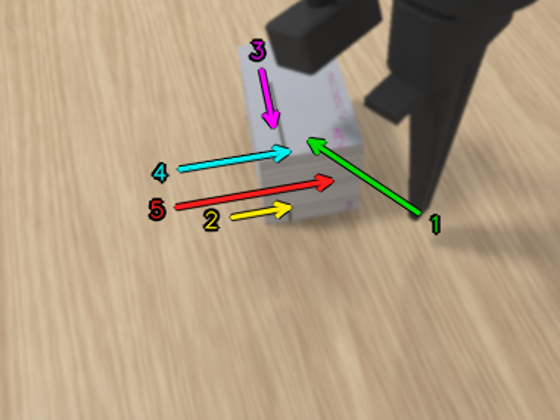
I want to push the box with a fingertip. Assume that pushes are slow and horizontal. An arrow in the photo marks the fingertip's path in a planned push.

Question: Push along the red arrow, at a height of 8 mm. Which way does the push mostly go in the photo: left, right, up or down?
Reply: right

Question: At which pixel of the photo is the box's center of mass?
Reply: (298, 127)

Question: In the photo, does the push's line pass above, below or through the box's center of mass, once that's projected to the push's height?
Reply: Below it

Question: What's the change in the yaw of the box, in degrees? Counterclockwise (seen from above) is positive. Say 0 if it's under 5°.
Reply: 45
